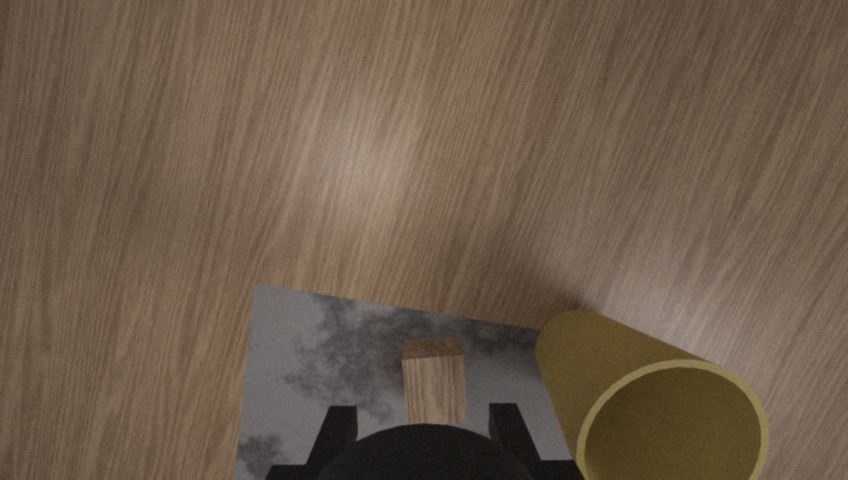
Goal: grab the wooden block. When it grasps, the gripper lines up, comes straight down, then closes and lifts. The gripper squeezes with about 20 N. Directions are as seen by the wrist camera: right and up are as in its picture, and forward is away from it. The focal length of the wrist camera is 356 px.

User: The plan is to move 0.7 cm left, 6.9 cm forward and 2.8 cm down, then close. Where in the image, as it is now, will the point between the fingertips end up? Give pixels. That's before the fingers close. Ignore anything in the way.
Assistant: (412, 405)

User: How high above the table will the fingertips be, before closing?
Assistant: 2.6 cm

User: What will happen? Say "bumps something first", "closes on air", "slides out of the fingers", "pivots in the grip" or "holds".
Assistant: bumps something first

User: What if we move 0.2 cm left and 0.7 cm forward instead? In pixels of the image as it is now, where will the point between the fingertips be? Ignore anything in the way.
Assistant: (419, 408)

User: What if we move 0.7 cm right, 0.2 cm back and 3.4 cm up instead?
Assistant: (440, 340)

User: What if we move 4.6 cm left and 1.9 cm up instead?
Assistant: (319, 373)

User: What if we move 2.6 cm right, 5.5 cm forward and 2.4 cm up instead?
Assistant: (467, 331)

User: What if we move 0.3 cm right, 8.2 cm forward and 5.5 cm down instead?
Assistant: (428, 436)
